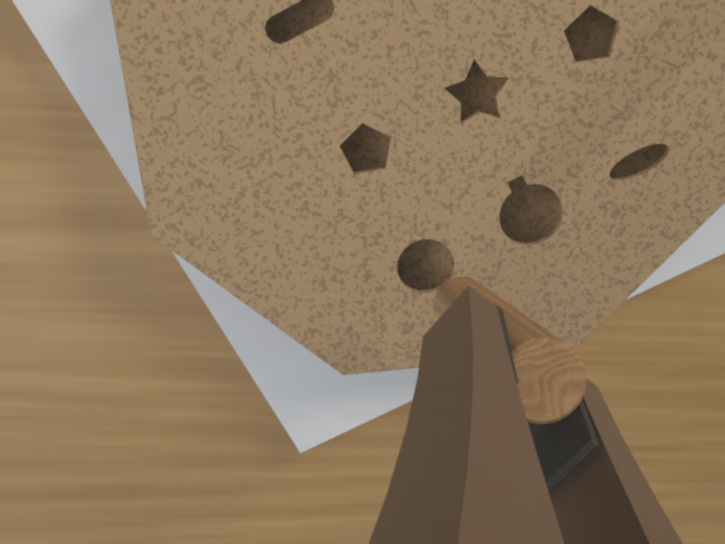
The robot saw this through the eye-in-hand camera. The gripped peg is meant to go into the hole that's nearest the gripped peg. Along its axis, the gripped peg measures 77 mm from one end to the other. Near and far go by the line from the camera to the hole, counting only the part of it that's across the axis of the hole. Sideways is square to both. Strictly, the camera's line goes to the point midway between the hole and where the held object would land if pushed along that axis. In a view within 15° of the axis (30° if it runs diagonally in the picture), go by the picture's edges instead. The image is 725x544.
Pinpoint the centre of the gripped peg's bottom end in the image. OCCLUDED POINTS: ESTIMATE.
(460, 303)
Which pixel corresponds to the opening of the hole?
(425, 266)
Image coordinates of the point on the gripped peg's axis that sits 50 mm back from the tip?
(506, 346)
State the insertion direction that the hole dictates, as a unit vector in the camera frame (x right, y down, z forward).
[-0.08, -0.36, 0.93]
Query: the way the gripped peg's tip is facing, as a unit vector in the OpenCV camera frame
[-0.06, -0.12, 0.99]
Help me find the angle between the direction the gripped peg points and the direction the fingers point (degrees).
13 deg
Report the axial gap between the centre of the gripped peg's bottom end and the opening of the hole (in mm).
34 mm
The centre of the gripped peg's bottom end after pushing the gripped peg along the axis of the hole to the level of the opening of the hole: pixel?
(439, 255)
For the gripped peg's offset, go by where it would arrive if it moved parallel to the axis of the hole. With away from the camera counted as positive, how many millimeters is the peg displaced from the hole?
-1 mm
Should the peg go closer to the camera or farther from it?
Farther
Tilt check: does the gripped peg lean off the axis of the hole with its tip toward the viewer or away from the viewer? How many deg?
Away, 14 deg
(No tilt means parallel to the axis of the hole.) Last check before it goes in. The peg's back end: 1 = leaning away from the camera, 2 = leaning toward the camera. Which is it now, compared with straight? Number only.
2
